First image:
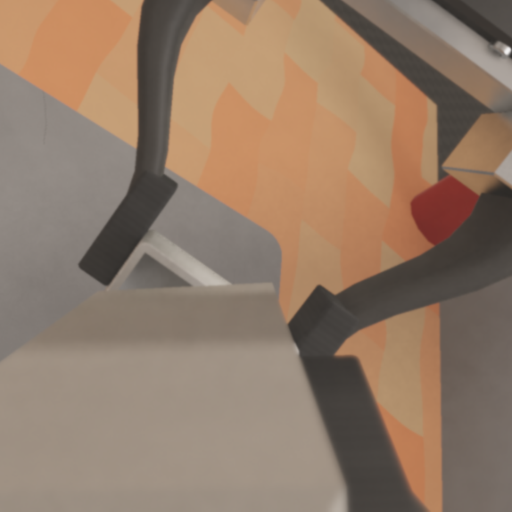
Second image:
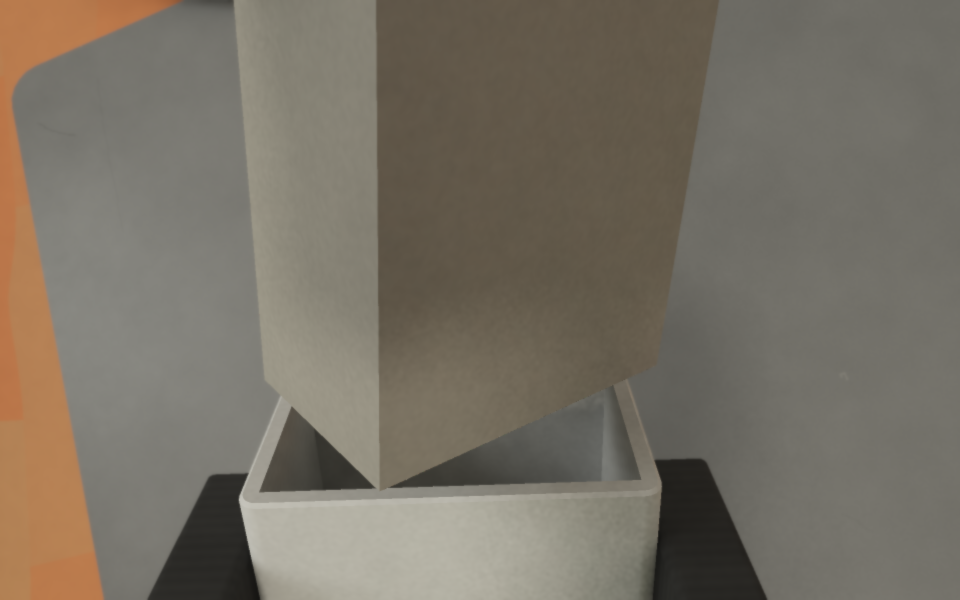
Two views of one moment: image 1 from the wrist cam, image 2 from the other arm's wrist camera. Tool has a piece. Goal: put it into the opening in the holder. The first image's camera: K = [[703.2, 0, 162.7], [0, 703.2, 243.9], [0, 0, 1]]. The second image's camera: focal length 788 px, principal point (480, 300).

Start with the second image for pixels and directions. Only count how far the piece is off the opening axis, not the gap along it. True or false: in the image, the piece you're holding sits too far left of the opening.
False
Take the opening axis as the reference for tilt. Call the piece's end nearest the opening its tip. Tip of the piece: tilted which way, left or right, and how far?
5° to the left
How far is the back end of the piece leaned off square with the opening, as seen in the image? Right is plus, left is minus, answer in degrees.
5°
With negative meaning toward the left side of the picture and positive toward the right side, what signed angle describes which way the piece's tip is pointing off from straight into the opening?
-5°
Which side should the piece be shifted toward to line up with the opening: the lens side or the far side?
the far side
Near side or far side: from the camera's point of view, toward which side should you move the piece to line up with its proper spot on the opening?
Far side
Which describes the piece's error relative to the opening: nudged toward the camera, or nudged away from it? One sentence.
It's nudged toward the camera.
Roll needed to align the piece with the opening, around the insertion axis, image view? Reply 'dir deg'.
cw 39
